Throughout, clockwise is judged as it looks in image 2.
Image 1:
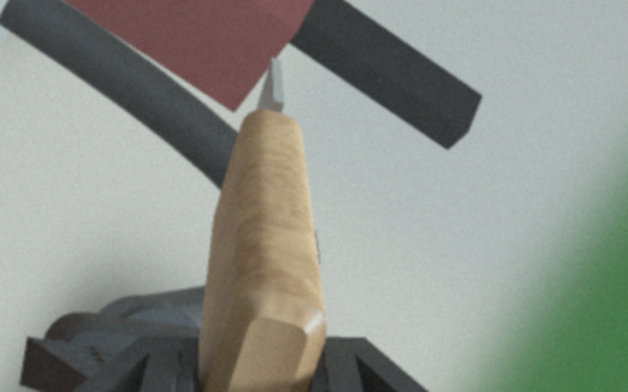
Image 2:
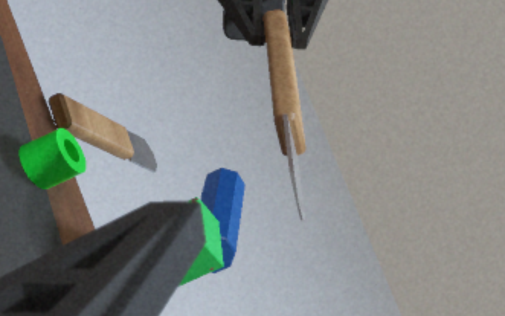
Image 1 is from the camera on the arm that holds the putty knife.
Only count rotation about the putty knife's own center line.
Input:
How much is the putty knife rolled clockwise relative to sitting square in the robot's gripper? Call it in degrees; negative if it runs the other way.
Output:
-16
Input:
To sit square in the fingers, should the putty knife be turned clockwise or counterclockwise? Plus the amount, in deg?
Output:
Clockwise, 16°
